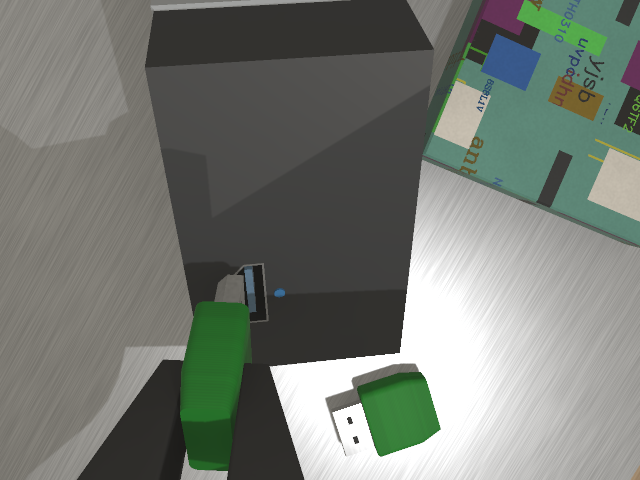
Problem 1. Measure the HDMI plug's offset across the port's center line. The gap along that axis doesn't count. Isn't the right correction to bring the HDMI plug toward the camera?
No
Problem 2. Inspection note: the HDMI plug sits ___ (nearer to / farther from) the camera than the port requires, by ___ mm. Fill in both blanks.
Nearer to, 0.8 mm
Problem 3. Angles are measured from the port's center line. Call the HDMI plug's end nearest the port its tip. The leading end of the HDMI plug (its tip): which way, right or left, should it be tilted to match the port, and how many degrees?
Left, 9°
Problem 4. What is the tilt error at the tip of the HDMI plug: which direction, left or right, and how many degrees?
Right, 9°
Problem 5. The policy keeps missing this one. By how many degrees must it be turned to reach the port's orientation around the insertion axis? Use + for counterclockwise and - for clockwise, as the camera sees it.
2°
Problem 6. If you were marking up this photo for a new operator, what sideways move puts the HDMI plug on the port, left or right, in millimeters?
Right, 3.3 mm
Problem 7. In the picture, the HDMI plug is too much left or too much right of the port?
Too much left
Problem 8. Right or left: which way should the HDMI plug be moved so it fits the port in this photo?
right
